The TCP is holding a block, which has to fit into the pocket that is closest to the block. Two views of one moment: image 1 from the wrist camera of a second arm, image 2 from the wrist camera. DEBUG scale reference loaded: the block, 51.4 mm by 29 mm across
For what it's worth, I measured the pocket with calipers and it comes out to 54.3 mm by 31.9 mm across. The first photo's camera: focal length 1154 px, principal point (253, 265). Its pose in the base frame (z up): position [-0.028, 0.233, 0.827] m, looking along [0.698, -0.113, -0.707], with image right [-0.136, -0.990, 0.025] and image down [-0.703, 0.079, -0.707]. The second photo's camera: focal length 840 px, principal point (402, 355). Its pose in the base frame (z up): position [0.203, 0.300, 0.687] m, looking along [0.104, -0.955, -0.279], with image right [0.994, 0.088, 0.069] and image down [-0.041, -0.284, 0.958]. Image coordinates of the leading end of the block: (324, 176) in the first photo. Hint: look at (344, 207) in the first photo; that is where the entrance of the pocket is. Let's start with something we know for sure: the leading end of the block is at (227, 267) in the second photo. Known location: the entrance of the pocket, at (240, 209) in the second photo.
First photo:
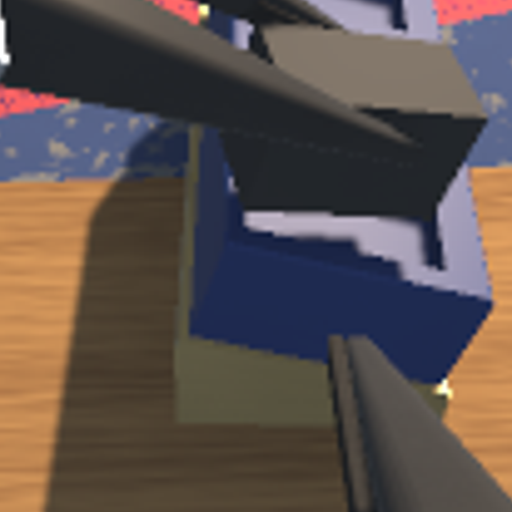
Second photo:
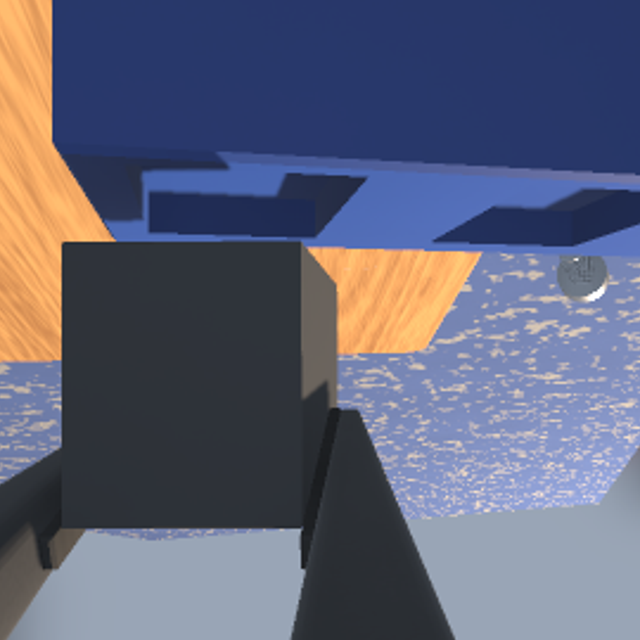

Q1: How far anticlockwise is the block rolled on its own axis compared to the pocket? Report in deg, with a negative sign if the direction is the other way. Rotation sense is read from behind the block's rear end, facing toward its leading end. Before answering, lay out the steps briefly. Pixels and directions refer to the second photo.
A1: Across its leading end, its midline runs from (131, 268) to (322, 266)
Matched to the pocket, that would run from (126, 265) to (322, 269)
So it's rolled about 14° anticlockwise
=> 14
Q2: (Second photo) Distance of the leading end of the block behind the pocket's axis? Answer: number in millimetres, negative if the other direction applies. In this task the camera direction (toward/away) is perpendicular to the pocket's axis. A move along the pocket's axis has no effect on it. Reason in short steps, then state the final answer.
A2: The second photo: leading end at (227, 267), pocket at (240, 209)
The first photo: leading end at (324, 176), pocket at (344, 207)
Let g be the gap along the axis, d the offset away from the second photo's camera, and s the offset to the right in the second photo
s ≈ -2.1 mm
In the second photo it looks 8.7 mm out along the axis: 0.98 g + 0.19 d = 8.7
In the first photo it looks -8.2 mm across the axis (right is positive): 0.93 d - 0.38 s = -8.2
Solving: g = 10.8 mm, d = -9.7 mm
=> -9.7
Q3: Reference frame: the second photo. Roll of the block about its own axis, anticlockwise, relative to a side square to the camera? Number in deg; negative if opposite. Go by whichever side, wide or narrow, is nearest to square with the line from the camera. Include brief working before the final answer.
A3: Across its leading end, its midline runs from (131, 268) to (322, 266)
Square to the camera, that would run from (127, 265) to (322, 269)
So it's rolled about 12° anticlockwise
=> 12
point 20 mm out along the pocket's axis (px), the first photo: (372, 151)
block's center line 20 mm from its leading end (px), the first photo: (351, 116)
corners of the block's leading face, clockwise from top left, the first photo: (217, 131), (395, 145), (430, 220), (242, 211)
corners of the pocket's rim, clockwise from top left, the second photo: (124, 164), (368, 176), (315, 238), (148, 233)
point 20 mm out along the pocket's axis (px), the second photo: (240, 331)
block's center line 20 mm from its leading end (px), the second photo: (227, 399)
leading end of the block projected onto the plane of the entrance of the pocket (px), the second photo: (227, 197)
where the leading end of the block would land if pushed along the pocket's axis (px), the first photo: (310, 205)
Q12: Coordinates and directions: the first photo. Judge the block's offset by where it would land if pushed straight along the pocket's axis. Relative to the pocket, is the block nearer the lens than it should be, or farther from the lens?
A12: Nearer
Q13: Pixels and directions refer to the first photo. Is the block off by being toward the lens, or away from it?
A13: Toward the lens, 5.5 mm.
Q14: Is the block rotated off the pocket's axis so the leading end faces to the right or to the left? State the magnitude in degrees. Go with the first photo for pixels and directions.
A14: 0°
